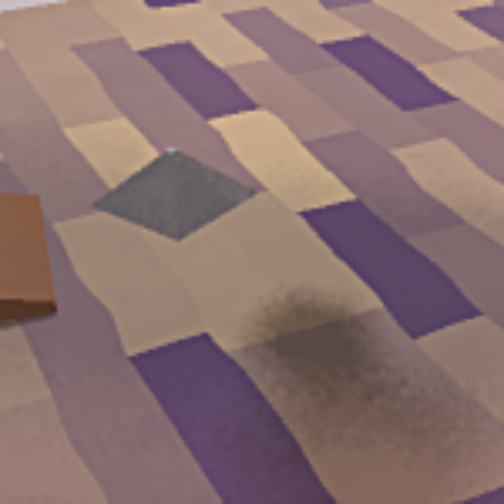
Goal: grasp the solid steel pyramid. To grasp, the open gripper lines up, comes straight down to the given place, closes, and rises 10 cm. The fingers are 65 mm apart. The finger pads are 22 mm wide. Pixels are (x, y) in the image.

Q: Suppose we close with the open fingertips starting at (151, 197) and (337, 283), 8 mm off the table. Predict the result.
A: A finger hits the solid steel pyramid on the way in.
